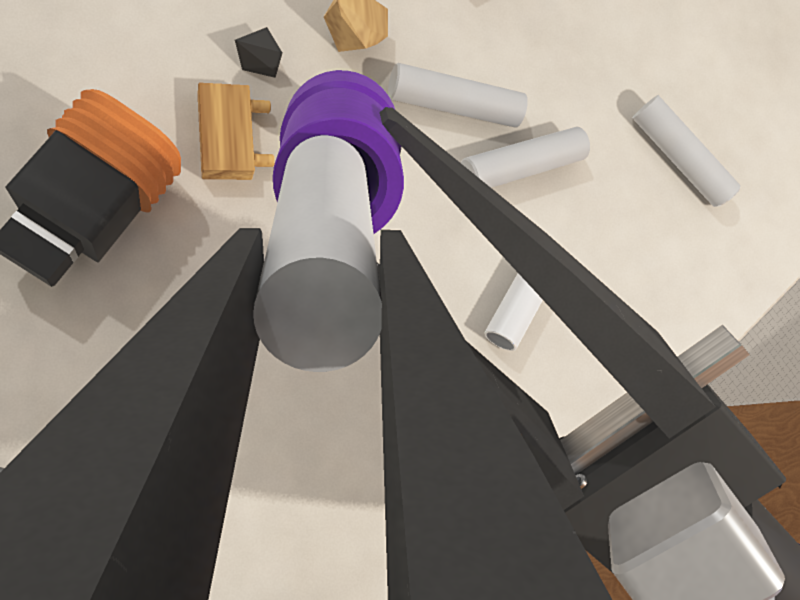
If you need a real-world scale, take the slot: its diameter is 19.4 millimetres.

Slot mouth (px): (338, 183)
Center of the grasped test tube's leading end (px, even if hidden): (325, 174)
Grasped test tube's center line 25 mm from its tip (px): (324, 209)
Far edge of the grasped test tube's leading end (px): (323, 208)
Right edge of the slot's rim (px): (379, 187)
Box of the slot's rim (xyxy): [297, 143, 379, 221]
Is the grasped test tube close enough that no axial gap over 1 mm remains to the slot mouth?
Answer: Yes
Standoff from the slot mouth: 0.4 mm
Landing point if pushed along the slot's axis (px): (325, 173)
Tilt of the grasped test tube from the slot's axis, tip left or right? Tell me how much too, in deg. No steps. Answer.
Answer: 1.1° left
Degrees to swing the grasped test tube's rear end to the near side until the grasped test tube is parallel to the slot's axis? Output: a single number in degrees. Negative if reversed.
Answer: -1.4
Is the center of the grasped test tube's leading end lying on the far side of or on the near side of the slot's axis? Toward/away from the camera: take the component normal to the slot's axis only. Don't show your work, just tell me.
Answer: Near side
